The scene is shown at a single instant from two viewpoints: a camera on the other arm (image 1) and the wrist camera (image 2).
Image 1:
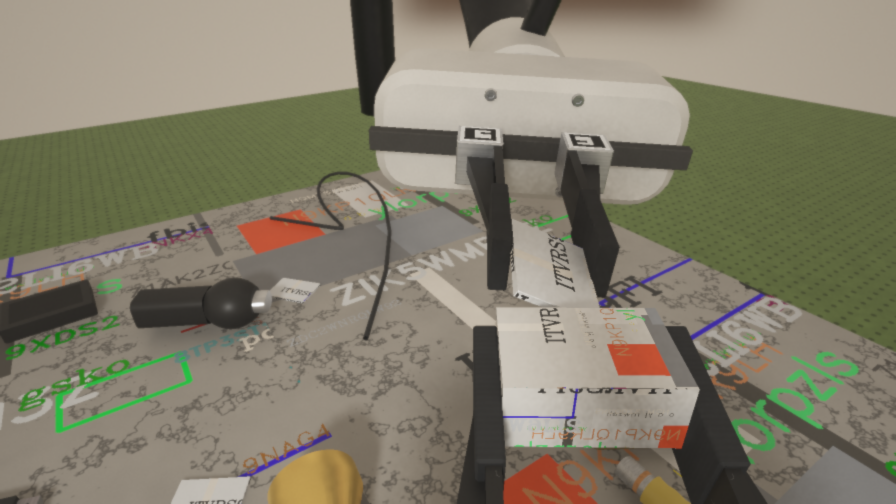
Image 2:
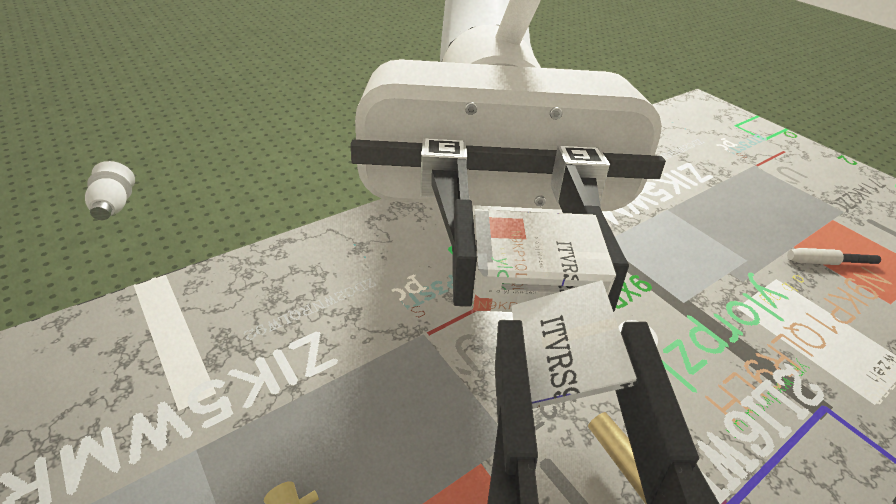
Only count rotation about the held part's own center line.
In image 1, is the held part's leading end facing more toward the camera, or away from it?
Toward

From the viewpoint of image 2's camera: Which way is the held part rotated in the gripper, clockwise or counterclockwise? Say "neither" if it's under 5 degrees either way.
Counterclockwise

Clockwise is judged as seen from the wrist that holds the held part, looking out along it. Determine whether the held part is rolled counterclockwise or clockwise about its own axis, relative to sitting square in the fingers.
Counterclockwise

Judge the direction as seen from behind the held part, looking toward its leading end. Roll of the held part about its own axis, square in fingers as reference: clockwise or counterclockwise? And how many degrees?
22 degrees counterclockwise

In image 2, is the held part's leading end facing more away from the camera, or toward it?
Away
